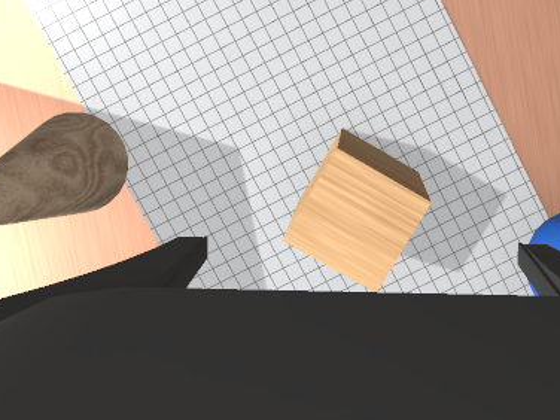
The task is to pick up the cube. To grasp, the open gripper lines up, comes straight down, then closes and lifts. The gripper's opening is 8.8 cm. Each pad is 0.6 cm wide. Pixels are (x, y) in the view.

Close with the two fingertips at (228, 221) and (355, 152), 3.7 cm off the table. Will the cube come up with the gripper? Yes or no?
No
